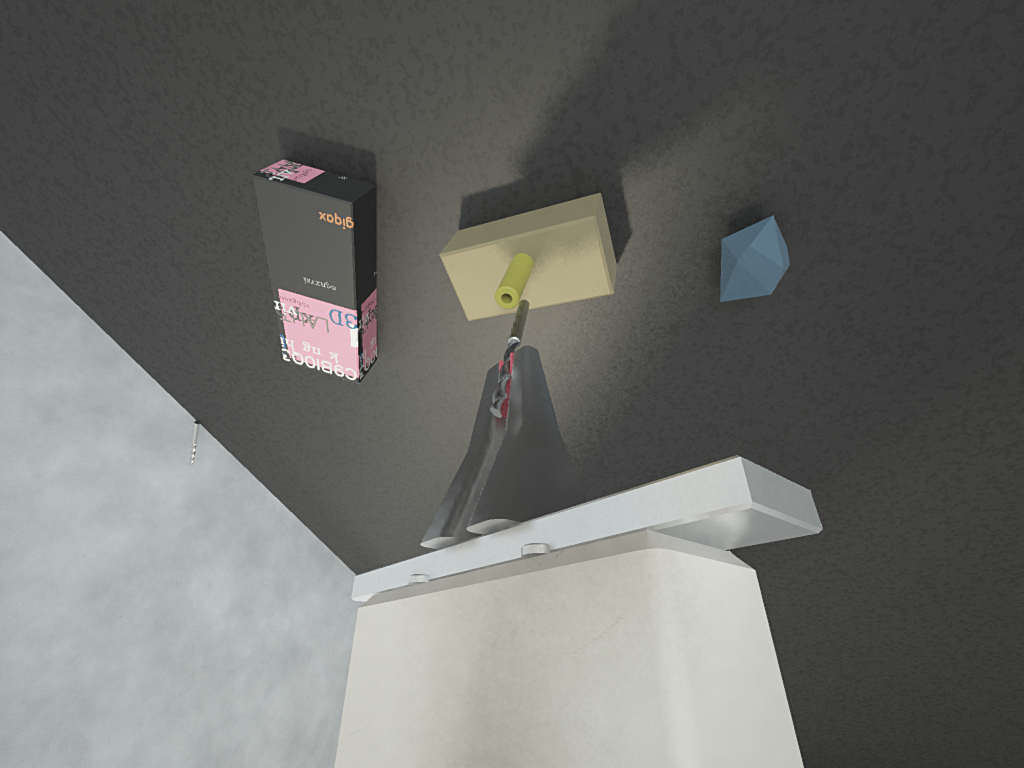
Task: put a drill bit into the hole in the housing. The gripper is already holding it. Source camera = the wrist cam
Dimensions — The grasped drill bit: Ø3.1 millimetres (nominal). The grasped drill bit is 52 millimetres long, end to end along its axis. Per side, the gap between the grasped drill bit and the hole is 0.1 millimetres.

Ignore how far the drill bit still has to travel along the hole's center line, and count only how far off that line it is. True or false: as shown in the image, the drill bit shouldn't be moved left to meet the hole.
False
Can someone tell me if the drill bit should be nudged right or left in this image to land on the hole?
It should be nudged left.
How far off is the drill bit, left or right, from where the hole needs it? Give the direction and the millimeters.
5.3 mm right
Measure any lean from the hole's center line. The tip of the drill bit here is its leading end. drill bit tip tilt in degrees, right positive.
-3
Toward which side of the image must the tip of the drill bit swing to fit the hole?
Right
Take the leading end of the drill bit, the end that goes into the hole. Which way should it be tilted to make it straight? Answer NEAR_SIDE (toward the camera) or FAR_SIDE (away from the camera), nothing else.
NEAR_SIDE
